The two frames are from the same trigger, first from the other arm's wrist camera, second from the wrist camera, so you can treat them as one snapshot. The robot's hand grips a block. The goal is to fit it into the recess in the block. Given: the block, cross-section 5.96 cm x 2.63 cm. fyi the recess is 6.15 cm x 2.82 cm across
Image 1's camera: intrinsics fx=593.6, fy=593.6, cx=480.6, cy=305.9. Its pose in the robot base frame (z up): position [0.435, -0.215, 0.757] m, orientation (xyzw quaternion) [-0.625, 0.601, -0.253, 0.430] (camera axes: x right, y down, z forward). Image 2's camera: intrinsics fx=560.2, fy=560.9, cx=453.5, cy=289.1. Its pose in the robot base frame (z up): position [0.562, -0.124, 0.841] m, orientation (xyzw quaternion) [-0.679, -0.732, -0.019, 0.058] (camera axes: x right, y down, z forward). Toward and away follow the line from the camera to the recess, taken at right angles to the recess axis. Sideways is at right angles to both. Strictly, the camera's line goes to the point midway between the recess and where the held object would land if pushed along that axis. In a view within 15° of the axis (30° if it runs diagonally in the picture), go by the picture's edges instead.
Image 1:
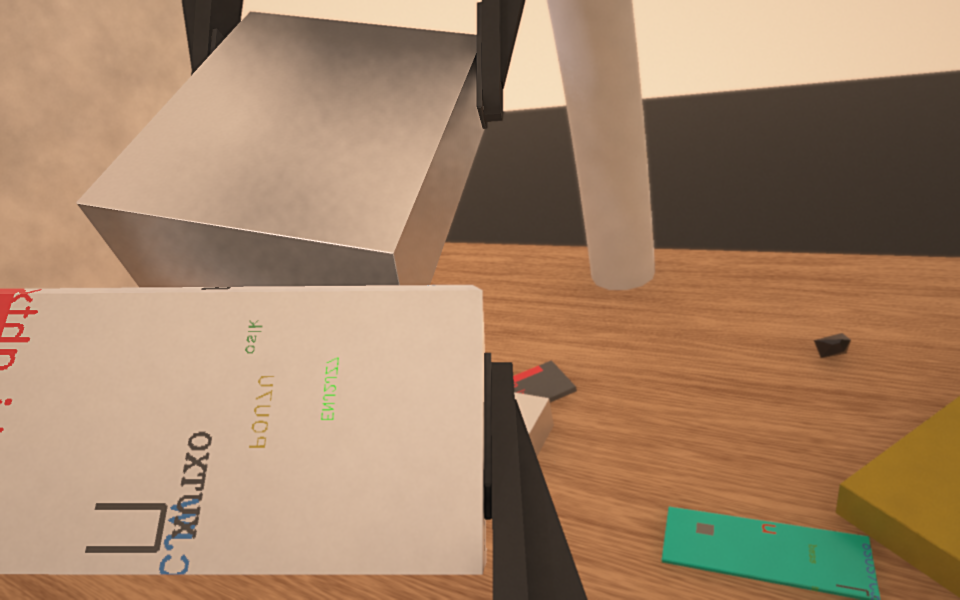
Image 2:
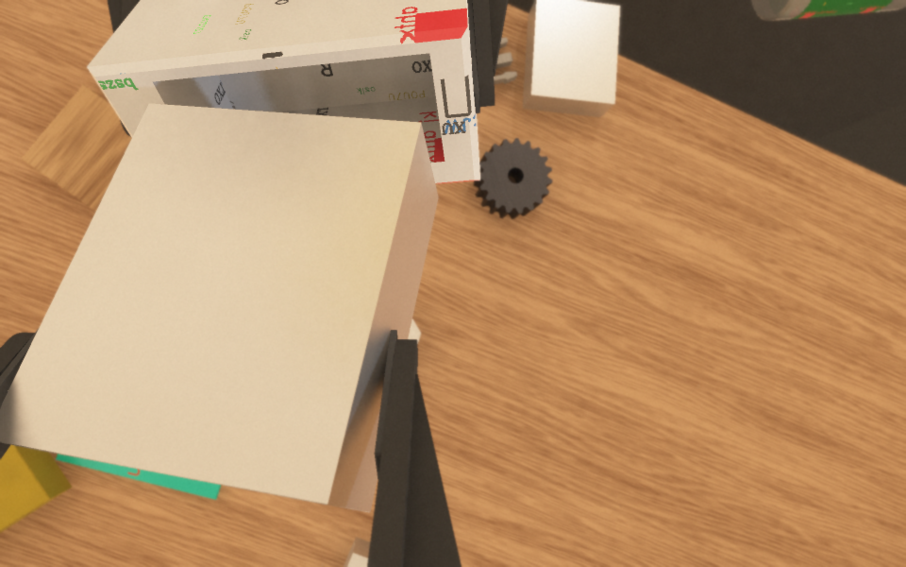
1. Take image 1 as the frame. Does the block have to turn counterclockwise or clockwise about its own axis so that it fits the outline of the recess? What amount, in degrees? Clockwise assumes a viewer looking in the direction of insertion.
1 degree counterclockwise
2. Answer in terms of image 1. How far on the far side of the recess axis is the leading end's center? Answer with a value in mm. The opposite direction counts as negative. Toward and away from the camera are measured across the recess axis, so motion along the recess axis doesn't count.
0.8
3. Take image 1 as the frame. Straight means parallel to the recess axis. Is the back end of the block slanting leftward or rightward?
It slants rightward.
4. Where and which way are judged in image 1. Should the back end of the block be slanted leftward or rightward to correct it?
It should be slanted leftward.
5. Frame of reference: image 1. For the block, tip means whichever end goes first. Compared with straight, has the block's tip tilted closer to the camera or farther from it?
Closer to the camera.
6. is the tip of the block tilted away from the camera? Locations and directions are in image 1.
no
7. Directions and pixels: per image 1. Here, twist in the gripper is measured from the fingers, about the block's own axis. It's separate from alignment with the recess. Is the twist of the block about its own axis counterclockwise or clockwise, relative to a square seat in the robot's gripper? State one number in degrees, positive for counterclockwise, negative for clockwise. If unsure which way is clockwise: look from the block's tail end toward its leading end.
7
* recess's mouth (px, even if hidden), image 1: (242, 322)
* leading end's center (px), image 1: (252, 276)
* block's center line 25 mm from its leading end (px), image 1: (303, 189)
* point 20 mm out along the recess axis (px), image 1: (257, 226)
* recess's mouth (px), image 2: (308, 124)
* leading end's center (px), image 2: (302, 152)
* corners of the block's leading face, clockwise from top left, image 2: (149, 102), (421, 121), (438, 197), (210, 176)
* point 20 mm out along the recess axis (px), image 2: (293, 178)
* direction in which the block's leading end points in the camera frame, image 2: [0.17, -0.91, 0.39]
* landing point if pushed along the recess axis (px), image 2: (308, 127)
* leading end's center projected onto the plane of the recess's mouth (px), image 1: (245, 324)
